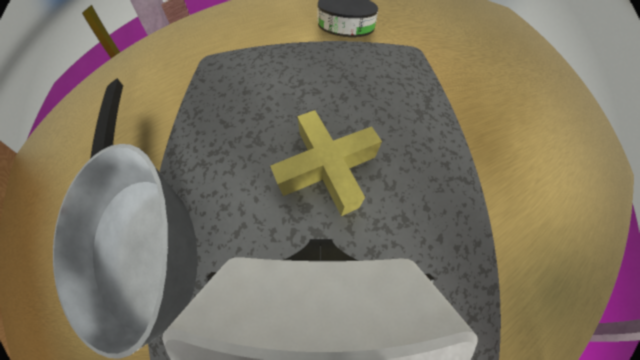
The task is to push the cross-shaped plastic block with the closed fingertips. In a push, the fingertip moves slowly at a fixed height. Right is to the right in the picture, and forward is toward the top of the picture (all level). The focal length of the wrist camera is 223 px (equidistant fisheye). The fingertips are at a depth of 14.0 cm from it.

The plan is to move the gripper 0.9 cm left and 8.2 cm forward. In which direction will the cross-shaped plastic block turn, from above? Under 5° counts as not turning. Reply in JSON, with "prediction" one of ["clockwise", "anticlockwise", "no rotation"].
{"prediction": "clockwise"}

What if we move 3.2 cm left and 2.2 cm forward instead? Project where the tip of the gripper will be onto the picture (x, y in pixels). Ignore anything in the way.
[274, 210]

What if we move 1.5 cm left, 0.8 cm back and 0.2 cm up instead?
[297, 254]
